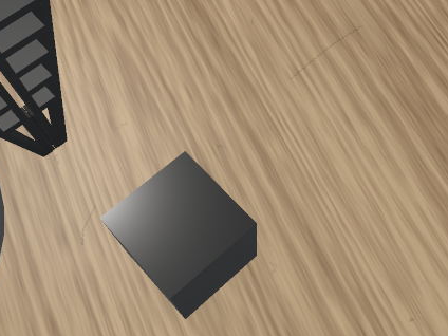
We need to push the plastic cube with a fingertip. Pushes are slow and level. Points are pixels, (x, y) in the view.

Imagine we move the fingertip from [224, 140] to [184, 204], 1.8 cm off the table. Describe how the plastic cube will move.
It slides, and turns counterclockwise by about 20° (seen from above).

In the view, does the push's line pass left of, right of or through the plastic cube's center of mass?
Left of it

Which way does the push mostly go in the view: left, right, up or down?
down
